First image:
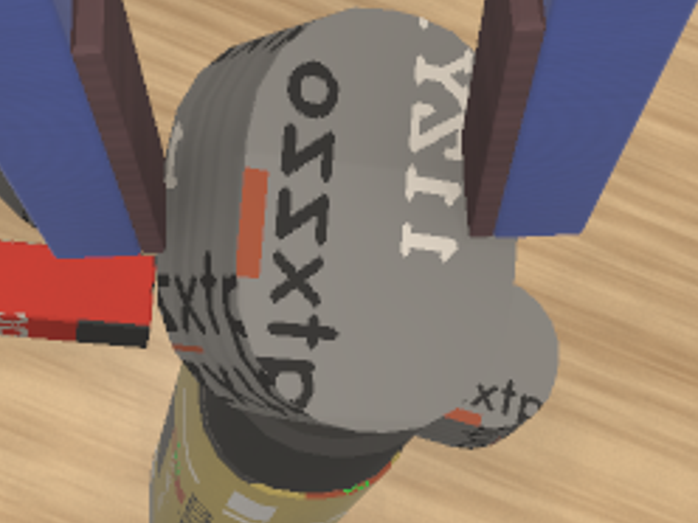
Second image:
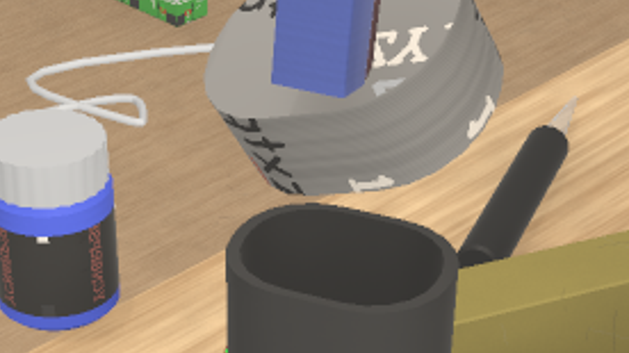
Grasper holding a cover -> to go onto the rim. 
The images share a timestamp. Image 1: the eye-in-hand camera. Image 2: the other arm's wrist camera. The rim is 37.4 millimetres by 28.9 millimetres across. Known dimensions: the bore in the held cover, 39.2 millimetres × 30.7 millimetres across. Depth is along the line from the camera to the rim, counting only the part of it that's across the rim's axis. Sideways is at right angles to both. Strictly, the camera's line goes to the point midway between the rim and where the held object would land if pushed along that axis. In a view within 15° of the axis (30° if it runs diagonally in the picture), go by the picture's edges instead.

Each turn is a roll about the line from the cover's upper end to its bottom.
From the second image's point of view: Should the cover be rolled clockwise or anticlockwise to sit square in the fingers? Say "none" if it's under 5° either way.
Anticlockwise
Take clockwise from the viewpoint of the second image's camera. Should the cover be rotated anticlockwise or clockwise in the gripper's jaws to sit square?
Anticlockwise
